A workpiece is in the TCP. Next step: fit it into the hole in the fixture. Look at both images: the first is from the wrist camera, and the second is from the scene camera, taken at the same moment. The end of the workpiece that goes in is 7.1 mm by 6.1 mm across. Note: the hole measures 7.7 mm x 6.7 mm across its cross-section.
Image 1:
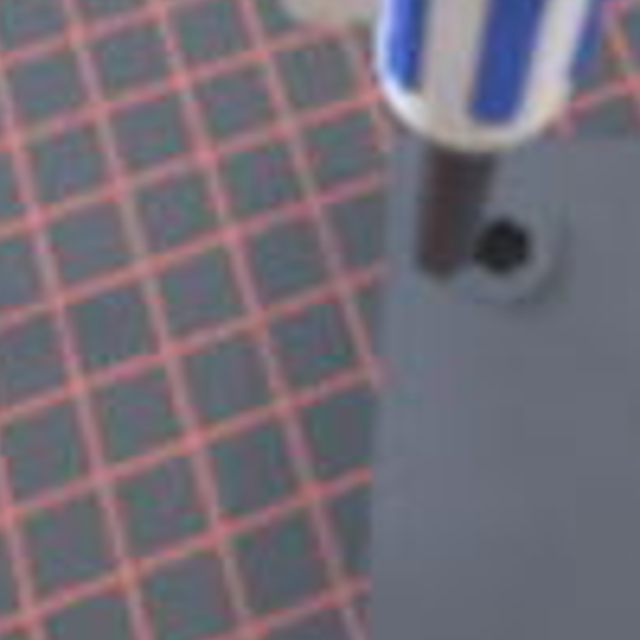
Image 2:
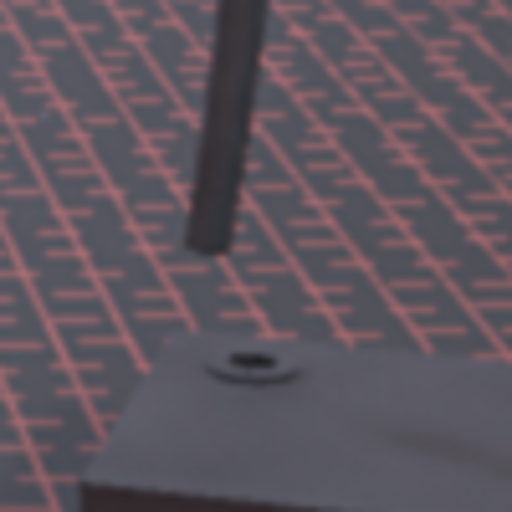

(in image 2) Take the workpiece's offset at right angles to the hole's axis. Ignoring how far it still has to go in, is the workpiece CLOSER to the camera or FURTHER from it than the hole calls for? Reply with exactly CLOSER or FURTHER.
CLOSER
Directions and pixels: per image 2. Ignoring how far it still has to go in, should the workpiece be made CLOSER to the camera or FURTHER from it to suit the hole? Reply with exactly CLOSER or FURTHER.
FURTHER
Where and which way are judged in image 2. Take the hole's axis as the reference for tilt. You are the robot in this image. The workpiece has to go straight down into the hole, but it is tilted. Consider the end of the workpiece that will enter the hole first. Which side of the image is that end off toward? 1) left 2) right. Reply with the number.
1
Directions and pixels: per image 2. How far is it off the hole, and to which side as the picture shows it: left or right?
6.7 mm to the left
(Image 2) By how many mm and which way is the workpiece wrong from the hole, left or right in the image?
6.7 mm left
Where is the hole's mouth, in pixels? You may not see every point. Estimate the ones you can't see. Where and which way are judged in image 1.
[501, 246]
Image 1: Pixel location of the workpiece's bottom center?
[443, 250]
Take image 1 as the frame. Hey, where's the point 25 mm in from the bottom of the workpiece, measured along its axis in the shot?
[456, 176]
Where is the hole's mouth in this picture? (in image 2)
[252, 361]
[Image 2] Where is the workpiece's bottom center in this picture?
[208, 249]
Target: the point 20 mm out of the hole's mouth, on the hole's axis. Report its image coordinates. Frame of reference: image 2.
[258, 225]
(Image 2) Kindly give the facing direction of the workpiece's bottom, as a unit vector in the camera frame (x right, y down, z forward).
[-0.06, 0.94, 0.34]
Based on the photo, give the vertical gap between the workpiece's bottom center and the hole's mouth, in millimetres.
17.5 mm
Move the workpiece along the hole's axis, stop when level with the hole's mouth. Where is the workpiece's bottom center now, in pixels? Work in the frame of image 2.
[203, 368]
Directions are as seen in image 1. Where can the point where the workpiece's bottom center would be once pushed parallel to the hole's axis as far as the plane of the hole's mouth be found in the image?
[449, 289]
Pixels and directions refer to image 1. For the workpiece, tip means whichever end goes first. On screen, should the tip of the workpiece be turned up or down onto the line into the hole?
up
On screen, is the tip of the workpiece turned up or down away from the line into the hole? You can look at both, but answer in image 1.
down
